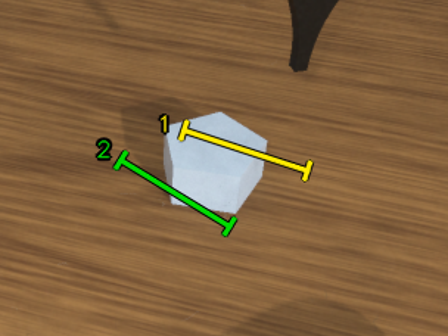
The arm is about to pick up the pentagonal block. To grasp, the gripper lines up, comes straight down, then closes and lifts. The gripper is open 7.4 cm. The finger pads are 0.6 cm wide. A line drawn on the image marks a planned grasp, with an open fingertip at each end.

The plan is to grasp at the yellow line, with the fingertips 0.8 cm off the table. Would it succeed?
No
